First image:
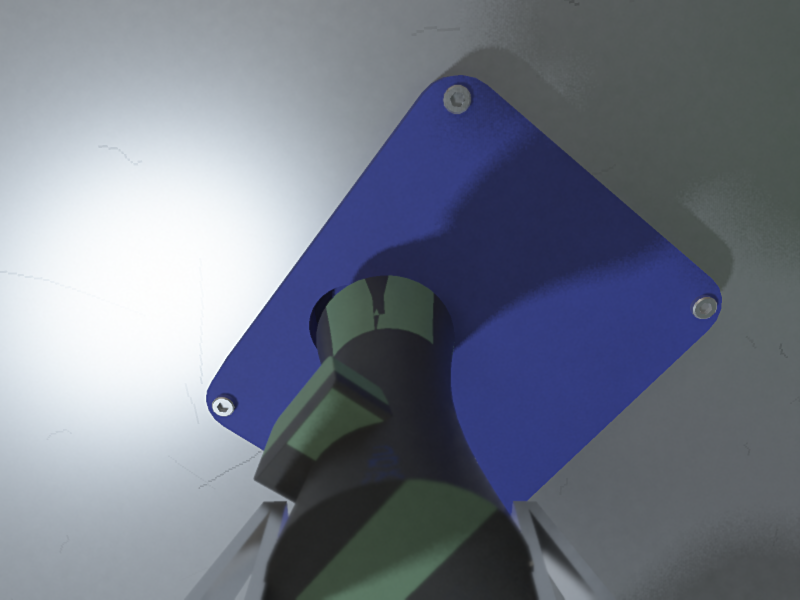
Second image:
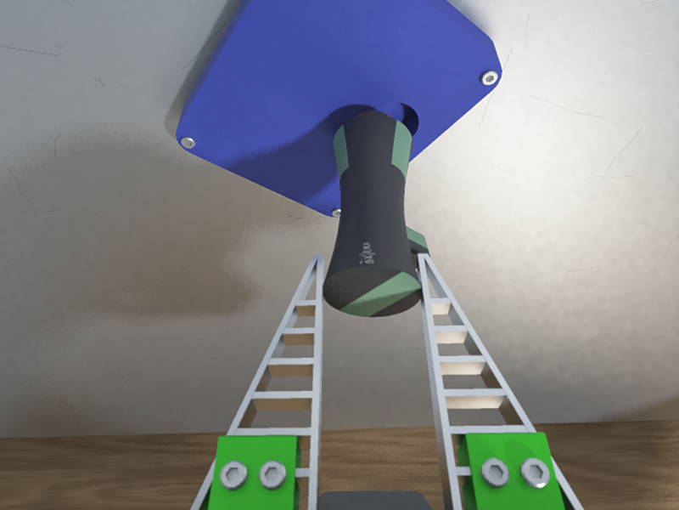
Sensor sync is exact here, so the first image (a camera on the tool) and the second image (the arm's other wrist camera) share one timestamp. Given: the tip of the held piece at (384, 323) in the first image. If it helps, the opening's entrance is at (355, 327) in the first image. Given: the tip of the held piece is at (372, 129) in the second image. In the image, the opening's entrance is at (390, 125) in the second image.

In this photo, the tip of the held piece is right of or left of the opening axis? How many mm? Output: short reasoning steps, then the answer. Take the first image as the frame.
Leading end at (384, 323), opening at (355, 327)
Gap along the axis ≈ 0.6 mm
Pushed straight in, it lands at (384, 322)
Its miss has a component of 28.9 px right
Scale that way ≈ 4.57 px/mm
Offset = 28.9 / 4.57 = 6.3 mm
Final answer: right, 6.3 mm
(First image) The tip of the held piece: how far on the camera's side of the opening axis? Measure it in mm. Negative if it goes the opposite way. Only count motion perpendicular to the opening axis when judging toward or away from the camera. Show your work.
The first image: leading end at (384, 323), opening at (355, 327)
The second image: leading end at (372, 129), opening at (390, 125)
Let g be the gap along the axis, d the offset away from the first image's camera, and s the offset to the right in the first image
s ≈ 6.3 mm
In the first image it looks -2.1 mm out along the axis: 0.41 g + 0.91 d - 0.06 s = -2.1
In the second image it looks 0.7 mm out along the axis: 0.64 g - 0.74 d - 0.21 s = 0.7
Solving: g = 0.6 mm, d = -2.2 mm
Final answer: 2.2
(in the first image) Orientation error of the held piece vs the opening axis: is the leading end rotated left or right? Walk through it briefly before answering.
Leading end at (384, 323)
50 mm back along its center line: (393, 471)
If it were straight, that would be at (375, 471)
The difference has a component of 18.0 px right
At about 7.4 px/mm, that's 18.0 / 7.4 = 2.4 mm
Its back end leans asin(2.4 / 50) = 3° that way, so its leading end points left
Final answer: left
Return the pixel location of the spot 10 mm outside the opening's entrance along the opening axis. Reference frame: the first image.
(351, 347)
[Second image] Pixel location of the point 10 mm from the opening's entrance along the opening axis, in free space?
(392, 144)
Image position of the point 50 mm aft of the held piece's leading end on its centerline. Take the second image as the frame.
(371, 239)
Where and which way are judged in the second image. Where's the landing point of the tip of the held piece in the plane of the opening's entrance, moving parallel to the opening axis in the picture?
(372, 128)
